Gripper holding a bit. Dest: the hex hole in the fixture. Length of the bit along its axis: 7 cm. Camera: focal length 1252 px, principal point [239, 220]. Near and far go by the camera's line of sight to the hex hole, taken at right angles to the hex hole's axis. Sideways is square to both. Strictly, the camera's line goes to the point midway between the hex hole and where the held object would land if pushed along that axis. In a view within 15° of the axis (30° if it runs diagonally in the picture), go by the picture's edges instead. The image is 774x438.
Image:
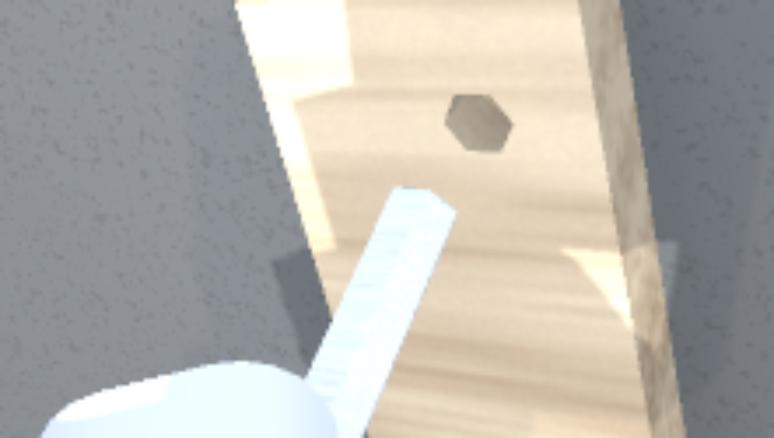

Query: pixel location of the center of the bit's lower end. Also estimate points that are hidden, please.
[423, 206]

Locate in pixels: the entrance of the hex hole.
[477, 123]

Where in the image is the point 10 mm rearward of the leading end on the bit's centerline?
[380, 305]

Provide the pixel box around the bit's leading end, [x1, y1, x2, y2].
[390, 184, 457, 228]

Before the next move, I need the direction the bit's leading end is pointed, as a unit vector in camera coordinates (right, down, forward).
[0.41, -0.77, 0.48]

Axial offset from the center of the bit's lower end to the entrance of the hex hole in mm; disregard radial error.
15 mm

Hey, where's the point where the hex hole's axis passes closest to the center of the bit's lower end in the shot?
[405, 215]

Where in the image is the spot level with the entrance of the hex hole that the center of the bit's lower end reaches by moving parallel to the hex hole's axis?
[495, 114]

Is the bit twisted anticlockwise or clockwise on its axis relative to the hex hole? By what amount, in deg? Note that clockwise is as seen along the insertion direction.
1° anticlockwise

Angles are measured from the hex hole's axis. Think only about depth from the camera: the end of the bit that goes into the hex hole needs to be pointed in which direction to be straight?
Away from the camera

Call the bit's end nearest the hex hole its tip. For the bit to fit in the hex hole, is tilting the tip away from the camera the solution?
Yes

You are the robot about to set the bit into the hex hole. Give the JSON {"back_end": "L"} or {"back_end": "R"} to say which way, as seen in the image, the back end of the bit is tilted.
{"back_end": "R"}

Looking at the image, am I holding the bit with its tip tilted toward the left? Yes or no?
Yes

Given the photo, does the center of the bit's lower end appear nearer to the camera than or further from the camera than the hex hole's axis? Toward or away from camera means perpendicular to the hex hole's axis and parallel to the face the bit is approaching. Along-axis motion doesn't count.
nearer

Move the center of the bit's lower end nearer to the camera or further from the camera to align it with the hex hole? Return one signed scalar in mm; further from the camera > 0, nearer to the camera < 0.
2

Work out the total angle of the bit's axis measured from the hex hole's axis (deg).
18
